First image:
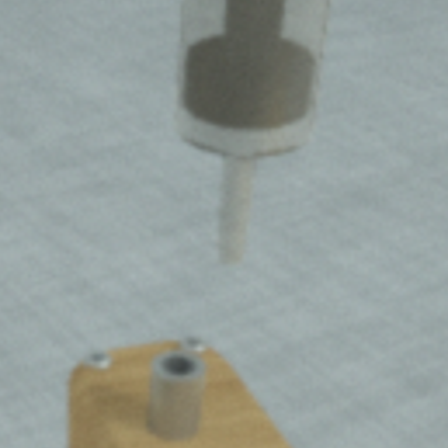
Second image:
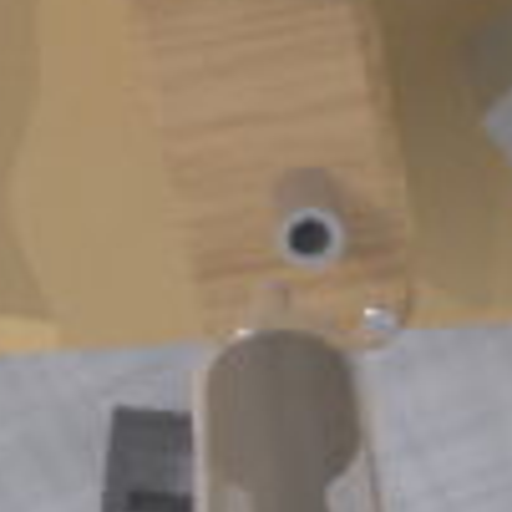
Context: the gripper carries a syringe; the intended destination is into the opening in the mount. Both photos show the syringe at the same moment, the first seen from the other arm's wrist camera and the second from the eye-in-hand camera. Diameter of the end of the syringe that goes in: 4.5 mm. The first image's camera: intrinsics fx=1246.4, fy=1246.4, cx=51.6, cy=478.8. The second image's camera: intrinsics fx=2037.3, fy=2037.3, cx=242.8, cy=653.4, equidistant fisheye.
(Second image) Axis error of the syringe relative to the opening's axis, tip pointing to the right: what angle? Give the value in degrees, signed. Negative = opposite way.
-1
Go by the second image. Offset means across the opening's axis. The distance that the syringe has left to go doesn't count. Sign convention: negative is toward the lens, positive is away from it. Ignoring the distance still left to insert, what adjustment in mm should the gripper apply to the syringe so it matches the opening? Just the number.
4.2
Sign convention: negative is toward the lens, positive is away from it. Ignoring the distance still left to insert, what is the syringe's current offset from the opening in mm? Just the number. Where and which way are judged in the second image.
-4.2
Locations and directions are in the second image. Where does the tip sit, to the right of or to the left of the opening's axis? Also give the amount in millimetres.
left, 4.7 mm
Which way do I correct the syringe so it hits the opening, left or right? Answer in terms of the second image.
right
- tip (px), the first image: (229, 259)
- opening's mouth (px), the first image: (178, 365)
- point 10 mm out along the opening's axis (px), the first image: (183, 307)
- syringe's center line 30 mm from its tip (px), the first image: (251, 41)
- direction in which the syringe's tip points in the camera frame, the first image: [0.00, 0.77, 0.64]
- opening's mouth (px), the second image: (309, 238)
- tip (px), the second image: (271, 292)
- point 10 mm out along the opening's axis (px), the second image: (313, 279)
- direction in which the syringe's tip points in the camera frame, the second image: [-0.03, -0.63, 0.78]
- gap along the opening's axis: 19.6 mm
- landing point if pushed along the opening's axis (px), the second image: (267, 209)
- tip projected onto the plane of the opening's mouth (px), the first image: (216, 378)
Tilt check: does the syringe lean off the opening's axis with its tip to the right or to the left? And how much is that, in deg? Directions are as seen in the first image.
right, 1 degree
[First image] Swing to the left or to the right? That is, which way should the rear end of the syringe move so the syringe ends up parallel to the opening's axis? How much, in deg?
right, 1 degree
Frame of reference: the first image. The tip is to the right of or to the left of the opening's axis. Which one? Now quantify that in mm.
right, 5.7 mm
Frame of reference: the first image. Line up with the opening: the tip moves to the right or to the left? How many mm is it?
left, 5.7 mm
